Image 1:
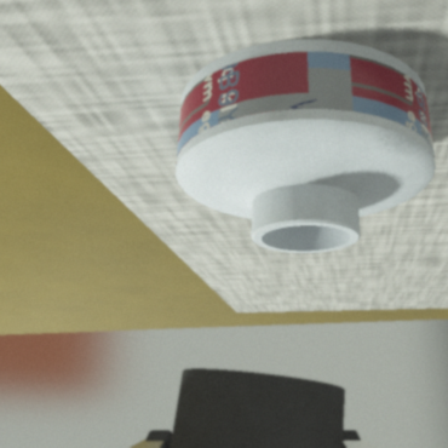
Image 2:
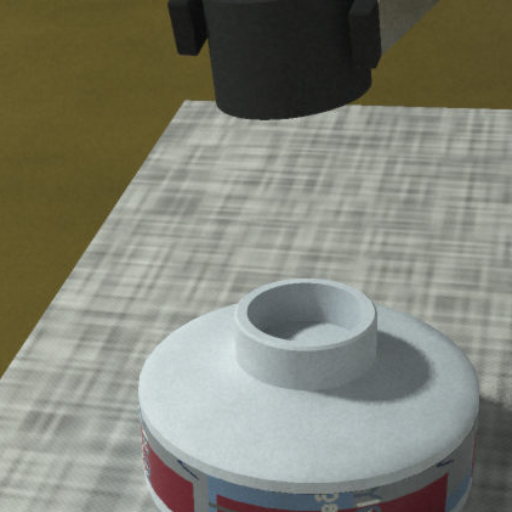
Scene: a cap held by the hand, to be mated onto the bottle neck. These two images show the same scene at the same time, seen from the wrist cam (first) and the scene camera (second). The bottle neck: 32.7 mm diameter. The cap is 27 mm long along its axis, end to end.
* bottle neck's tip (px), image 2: (305, 311)
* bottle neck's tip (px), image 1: (305, 239)
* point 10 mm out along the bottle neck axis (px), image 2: (305, 273)
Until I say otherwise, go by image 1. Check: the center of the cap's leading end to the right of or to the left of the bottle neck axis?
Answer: left
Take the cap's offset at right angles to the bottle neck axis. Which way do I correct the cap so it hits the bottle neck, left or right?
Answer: right
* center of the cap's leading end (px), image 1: (263, 380)
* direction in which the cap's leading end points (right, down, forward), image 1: [0.11, -0.89, 0.43]
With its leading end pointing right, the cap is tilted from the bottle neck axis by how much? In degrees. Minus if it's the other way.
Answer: 6
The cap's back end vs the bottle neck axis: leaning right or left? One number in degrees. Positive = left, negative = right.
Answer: 6
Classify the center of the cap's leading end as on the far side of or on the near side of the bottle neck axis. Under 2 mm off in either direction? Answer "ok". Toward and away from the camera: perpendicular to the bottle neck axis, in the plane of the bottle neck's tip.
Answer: near side
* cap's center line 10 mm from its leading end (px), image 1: (258, 429)
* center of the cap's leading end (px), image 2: (293, 92)
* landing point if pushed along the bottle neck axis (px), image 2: (292, 247)
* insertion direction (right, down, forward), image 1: [0.00, -0.90, 0.43]
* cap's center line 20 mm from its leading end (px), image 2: (284, 8)
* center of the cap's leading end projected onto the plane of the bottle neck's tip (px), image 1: (264, 205)
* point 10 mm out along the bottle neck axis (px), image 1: (306, 272)
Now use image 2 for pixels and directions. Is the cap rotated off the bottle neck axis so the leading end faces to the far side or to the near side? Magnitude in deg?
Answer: near side, 2°
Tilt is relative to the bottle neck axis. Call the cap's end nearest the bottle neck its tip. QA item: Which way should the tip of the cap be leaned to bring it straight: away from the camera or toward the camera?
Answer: The tip should be leaned 2° away from the camera.
